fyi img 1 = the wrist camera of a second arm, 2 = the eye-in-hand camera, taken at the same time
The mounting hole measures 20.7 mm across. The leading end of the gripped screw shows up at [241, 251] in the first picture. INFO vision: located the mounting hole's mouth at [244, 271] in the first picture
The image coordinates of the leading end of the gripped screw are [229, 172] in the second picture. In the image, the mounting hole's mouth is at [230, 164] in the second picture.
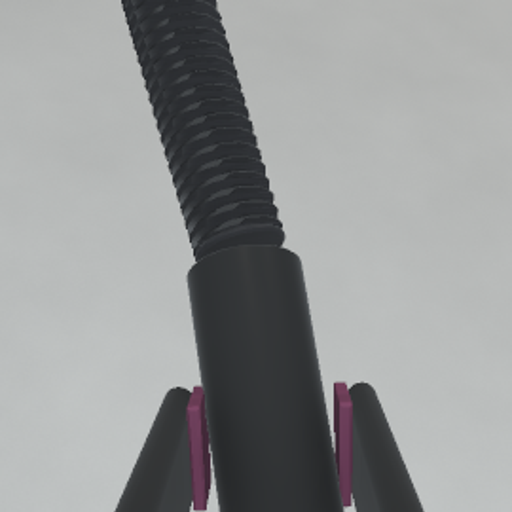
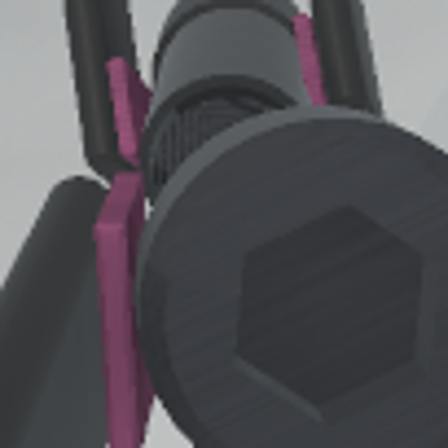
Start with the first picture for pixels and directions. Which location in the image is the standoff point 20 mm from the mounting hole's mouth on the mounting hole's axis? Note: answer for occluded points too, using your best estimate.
[230, 183]
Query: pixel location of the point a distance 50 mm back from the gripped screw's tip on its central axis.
[178, 34]
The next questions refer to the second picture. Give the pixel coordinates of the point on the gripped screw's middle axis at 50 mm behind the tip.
[272, 229]
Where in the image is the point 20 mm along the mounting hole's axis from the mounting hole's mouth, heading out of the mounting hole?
[228, 201]
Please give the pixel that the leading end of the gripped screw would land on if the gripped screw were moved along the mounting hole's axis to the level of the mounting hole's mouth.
[230, 164]
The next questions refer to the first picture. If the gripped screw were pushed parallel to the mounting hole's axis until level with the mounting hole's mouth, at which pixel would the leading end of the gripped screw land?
[244, 271]
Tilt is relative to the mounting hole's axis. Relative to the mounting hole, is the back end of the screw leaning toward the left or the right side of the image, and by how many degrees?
Toward the left side, 7 degrees
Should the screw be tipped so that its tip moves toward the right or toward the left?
Its tip should move toward the left.
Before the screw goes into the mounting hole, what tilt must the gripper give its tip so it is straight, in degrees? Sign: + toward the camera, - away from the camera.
+5°
